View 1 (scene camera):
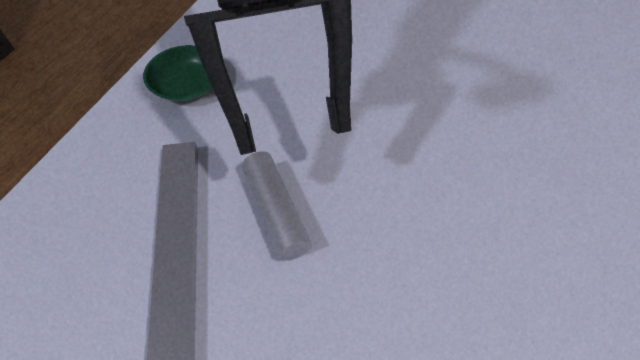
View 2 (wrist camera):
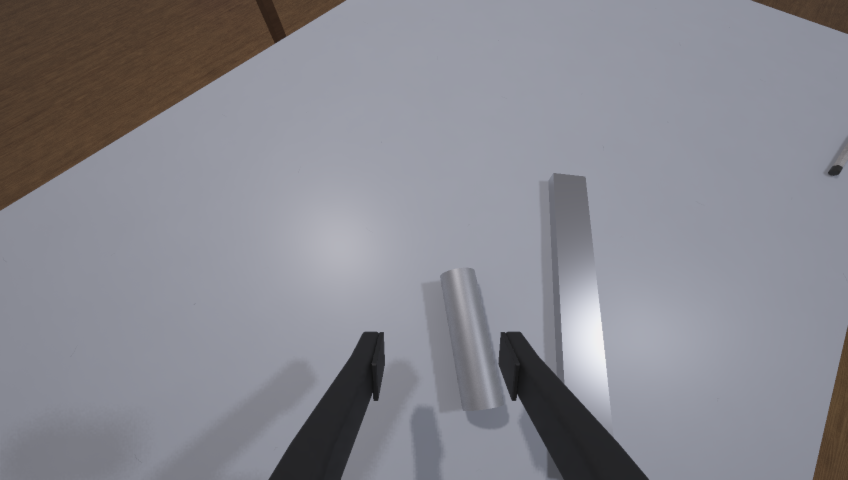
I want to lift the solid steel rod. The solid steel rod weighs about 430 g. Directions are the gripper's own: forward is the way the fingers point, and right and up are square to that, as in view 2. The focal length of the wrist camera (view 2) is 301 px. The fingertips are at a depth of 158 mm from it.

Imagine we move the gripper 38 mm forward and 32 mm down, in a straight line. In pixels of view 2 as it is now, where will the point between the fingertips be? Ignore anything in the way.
[437, 354]

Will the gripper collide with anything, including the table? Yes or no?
Yes
